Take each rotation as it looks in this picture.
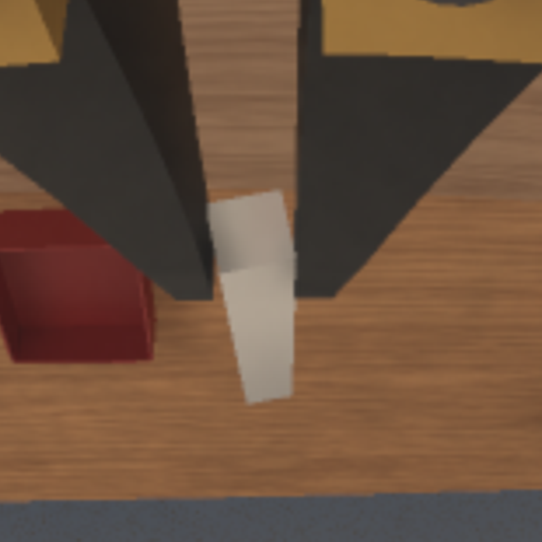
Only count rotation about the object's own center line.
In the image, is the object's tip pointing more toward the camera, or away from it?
away
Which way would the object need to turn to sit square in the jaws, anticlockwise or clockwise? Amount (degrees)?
clockwise, 11°
